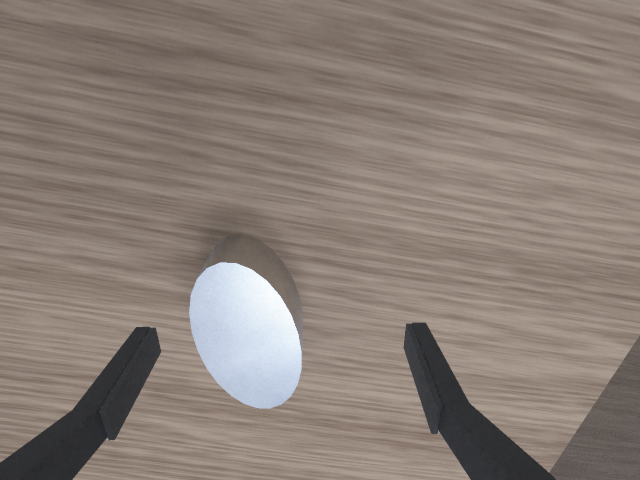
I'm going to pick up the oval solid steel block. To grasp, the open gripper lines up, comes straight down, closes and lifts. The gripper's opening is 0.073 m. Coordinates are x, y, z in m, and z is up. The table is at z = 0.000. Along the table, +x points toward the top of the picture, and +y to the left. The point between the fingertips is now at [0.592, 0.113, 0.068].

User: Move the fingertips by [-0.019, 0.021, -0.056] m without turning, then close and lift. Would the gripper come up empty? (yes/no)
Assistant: no

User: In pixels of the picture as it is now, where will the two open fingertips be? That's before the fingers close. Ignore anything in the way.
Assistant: [164, 292] and [327, 290]

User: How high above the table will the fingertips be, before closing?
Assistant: 0.013 m
